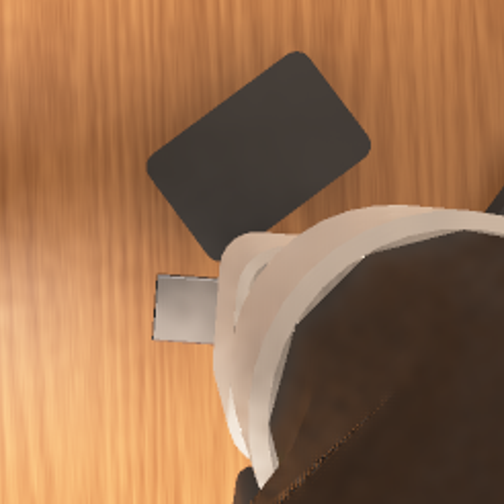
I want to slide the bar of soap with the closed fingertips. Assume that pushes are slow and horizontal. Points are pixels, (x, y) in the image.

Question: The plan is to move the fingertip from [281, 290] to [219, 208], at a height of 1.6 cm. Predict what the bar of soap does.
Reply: It slides, and turns clockwise by about 25° (seen from above).
